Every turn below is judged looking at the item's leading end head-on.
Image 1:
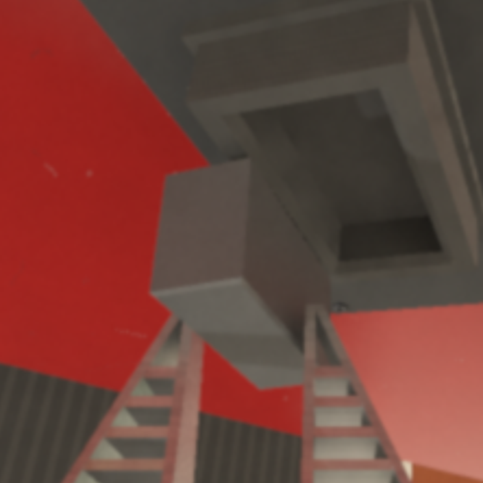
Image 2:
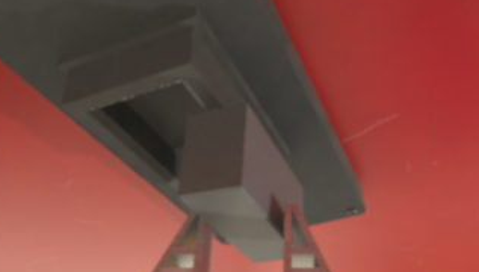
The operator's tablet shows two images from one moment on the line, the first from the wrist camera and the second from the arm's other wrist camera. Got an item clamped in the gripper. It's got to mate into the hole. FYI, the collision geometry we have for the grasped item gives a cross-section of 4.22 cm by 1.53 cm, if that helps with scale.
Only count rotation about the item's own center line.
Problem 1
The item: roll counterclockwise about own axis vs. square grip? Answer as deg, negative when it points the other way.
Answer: -18
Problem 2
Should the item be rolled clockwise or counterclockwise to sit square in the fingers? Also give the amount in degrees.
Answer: Counterclockwise, 18°
